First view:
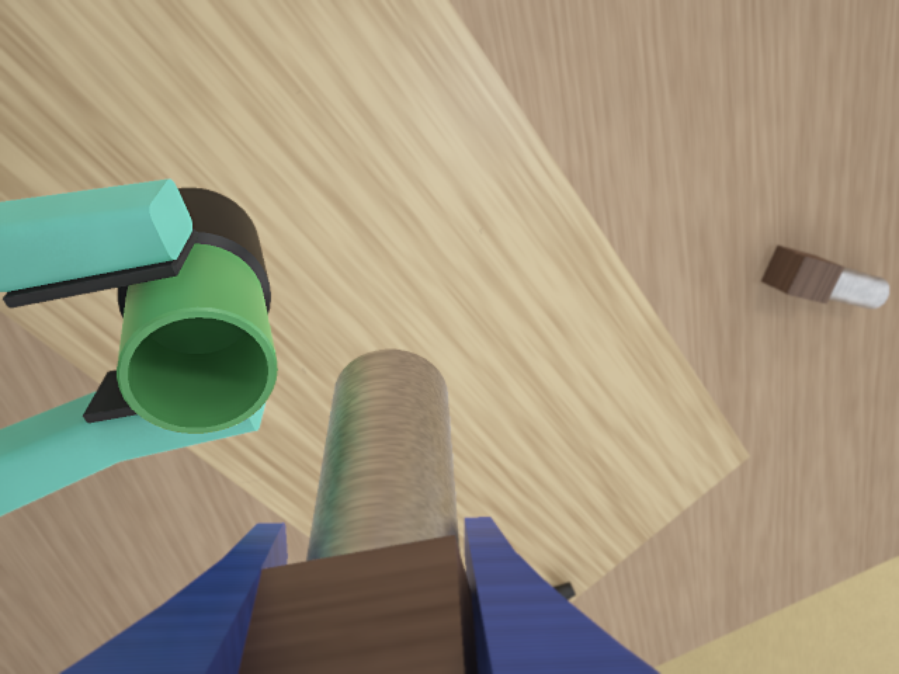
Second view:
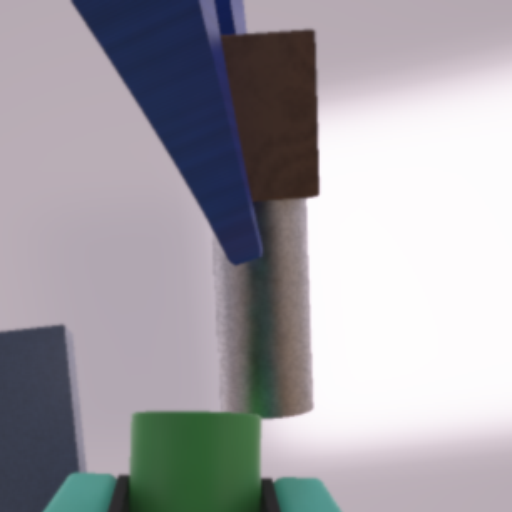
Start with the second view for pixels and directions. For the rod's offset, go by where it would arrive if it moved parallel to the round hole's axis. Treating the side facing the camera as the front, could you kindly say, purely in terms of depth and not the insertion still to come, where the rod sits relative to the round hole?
Behind it

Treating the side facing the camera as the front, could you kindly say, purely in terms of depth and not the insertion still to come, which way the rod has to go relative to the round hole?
Toward the front

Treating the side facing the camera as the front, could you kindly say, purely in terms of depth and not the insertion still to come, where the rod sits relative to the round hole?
Behind it

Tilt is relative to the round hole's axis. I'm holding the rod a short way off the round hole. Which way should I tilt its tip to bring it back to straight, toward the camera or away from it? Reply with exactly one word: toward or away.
toward

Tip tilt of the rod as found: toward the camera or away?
As found, the tip is tilted 15° away from the camera.

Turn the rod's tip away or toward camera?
toward

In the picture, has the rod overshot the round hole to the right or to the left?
It has overshot to the right.

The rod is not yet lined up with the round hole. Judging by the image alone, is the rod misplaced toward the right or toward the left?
Toward the right

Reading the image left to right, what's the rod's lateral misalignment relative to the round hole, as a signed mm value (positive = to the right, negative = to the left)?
+13.5 mm

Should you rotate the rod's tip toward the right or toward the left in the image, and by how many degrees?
Toward the left, 4°

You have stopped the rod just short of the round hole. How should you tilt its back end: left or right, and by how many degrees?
Right, 4°

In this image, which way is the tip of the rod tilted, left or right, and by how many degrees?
Right, 4 degrees
